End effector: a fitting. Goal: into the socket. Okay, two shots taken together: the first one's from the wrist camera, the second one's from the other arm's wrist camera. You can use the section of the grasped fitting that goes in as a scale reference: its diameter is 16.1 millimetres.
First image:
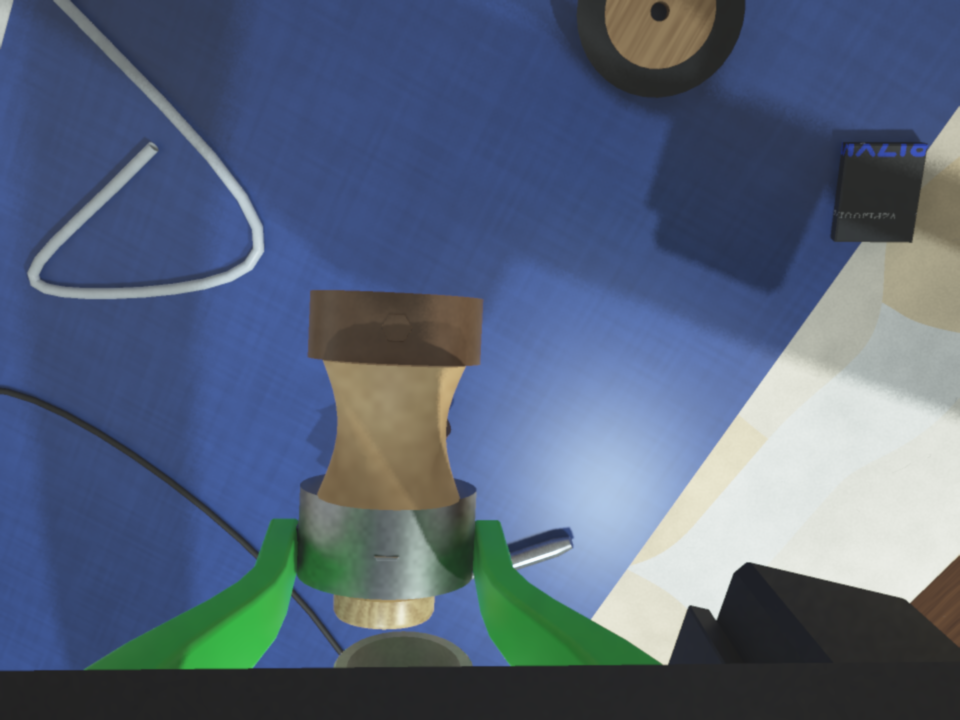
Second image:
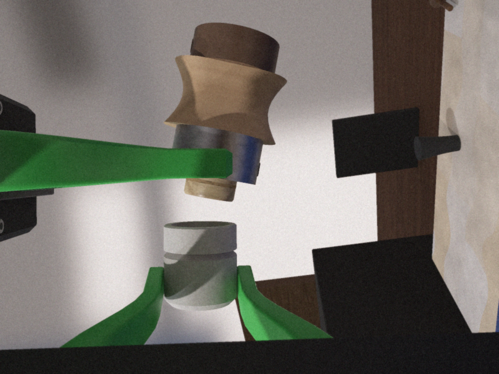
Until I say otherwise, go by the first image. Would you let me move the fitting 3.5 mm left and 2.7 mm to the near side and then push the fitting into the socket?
Not yet. That move goes the wrong way. Tilt the fitting's rear end 11° to the near side, pivoting on its tip. Shift the fitting 3.5 mm right and 2.7 mm to the near side. Then slide it straight in.
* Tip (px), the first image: [383, 612]
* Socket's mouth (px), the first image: [403, 667]
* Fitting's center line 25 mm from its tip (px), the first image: [390, 457]
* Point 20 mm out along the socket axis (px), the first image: [407, 551]
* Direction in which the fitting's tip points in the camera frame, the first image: [-0.05, 1.00, 0.04]
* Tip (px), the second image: [208, 197]
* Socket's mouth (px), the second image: [200, 224]
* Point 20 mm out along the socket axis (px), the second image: [200, 159]
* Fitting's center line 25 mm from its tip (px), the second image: [222, 120]
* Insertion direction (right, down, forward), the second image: [0.00, 1.00, 0.02]
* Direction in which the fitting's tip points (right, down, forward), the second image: [-0.18, 0.98, 0.01]
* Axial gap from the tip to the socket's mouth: 8.1 mm
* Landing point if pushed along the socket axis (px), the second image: [208, 222]
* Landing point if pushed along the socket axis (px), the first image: [382, 657]
